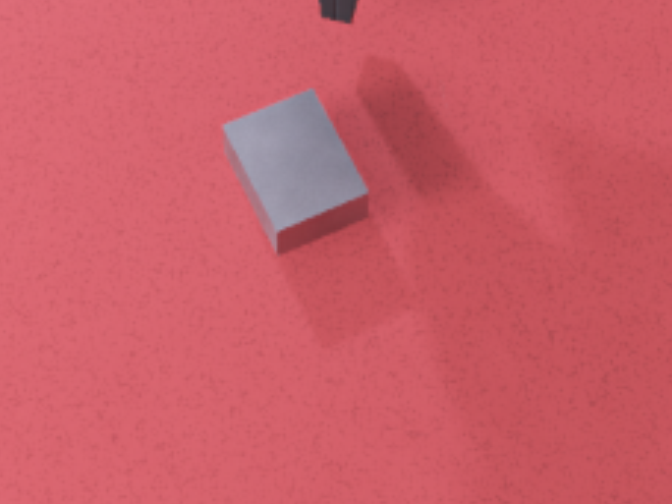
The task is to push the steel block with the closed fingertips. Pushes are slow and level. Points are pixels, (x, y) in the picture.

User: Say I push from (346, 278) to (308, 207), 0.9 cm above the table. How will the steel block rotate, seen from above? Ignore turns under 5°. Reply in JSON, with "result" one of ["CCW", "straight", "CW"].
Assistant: {"result": "straight"}
